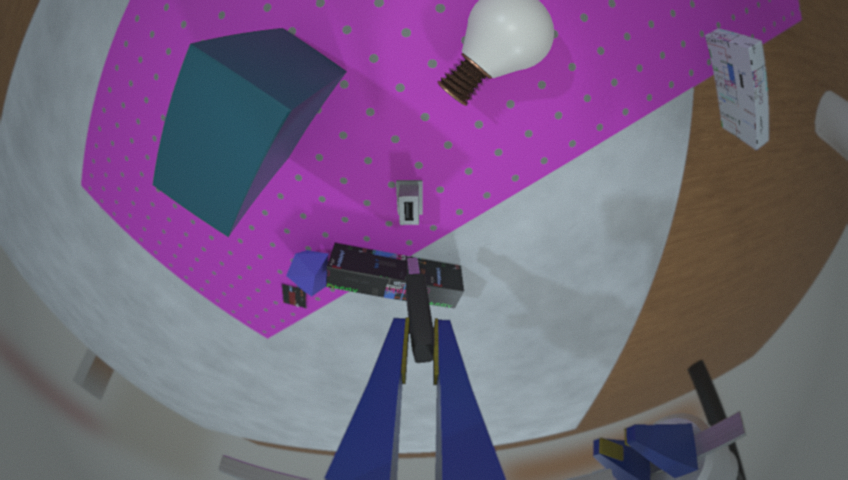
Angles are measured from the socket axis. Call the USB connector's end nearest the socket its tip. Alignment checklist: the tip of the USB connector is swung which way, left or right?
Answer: left
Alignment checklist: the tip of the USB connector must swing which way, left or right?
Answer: right
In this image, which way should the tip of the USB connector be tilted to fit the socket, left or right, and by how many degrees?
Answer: Right, 7 degrees
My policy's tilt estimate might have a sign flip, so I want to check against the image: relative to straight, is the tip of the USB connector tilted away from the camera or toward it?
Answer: The tip is tilted toward the camera.
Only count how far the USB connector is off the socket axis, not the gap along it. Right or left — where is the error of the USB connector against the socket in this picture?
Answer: Right
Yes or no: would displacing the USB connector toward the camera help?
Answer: Yes
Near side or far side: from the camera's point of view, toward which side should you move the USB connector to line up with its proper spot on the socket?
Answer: Near side
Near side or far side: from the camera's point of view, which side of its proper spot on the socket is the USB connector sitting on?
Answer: Far side
